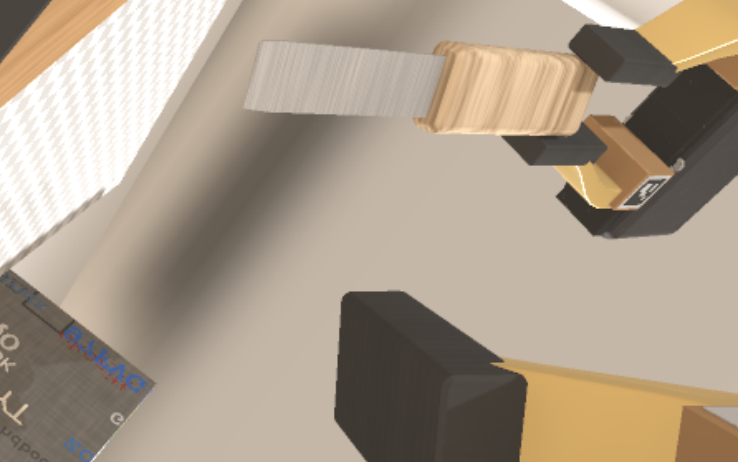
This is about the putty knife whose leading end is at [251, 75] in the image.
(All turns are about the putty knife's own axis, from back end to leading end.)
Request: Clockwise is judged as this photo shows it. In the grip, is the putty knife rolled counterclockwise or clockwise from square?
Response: counterclockwise
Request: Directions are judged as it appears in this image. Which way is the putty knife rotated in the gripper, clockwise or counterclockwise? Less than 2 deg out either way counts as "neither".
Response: counterclockwise
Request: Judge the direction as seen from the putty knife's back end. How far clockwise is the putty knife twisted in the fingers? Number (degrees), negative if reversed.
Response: 24
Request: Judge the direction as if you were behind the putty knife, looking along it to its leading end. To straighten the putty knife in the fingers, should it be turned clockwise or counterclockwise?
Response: counterclockwise
